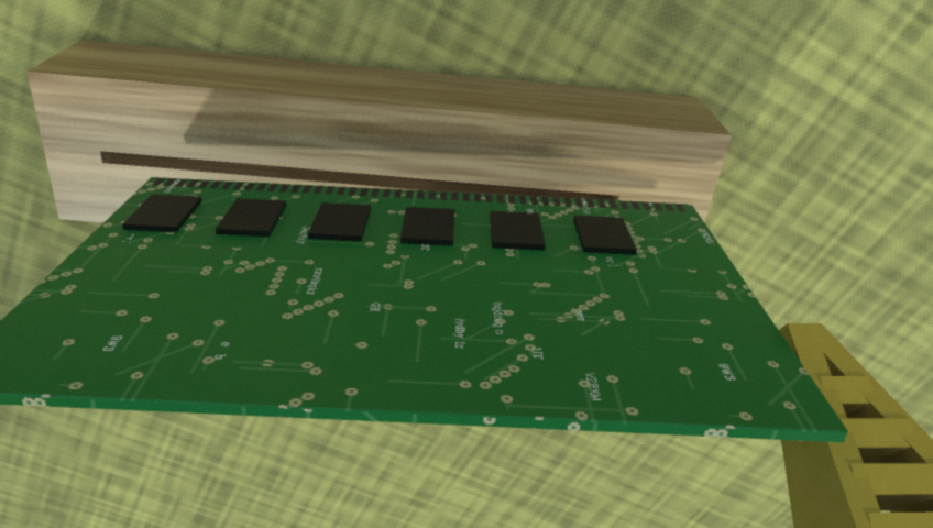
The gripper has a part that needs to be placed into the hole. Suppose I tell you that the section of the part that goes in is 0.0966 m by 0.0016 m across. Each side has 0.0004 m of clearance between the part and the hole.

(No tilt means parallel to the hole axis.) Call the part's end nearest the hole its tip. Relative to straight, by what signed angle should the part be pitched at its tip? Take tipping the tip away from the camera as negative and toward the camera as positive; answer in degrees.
+3°

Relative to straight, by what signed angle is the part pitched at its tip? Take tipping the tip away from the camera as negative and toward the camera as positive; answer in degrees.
-3°

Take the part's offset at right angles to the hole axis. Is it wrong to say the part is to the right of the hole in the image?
No

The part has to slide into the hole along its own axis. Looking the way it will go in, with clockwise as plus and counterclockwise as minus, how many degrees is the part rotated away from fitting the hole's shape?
-3°

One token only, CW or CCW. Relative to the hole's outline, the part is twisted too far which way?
CCW

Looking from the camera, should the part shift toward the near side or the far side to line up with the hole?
Far side

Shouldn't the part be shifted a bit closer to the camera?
No
